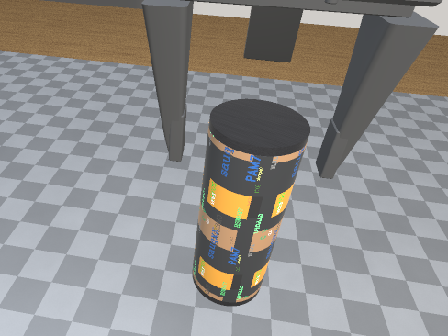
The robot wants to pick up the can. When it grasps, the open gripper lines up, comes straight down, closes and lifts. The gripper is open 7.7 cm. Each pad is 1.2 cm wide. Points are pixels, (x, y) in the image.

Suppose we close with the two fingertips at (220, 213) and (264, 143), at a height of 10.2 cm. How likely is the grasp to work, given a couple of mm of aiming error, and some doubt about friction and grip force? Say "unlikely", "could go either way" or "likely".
likely
